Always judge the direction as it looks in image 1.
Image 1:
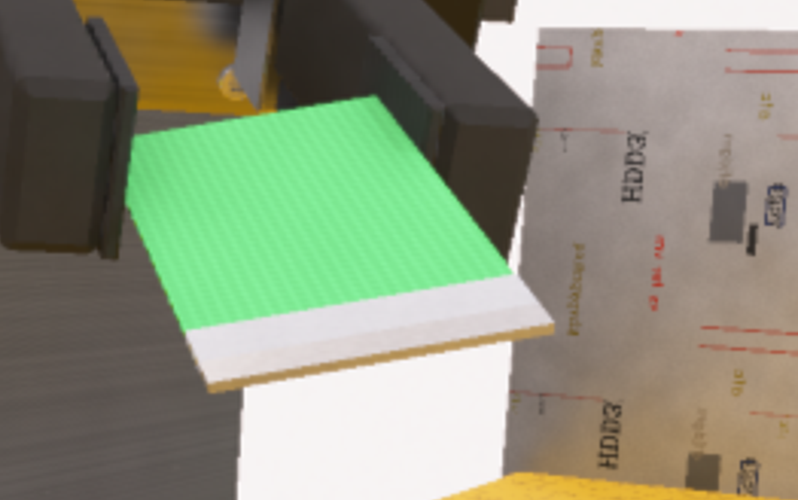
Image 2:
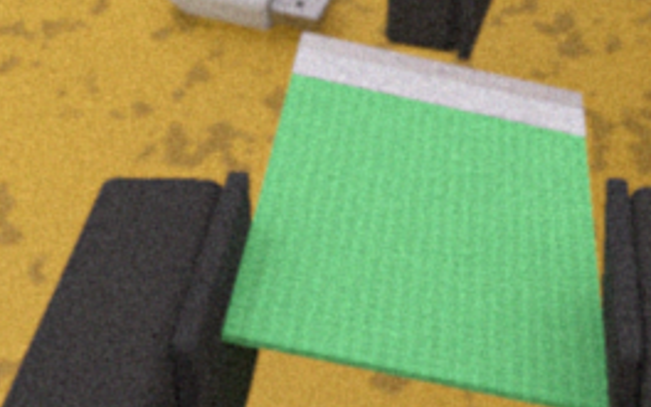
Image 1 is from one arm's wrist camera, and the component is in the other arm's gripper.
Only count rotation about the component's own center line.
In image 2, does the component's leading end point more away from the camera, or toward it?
away

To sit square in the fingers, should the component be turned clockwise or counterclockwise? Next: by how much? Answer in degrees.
clockwise, 13°

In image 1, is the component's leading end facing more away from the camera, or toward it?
toward

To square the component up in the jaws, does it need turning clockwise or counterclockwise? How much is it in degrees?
clockwise, 13°
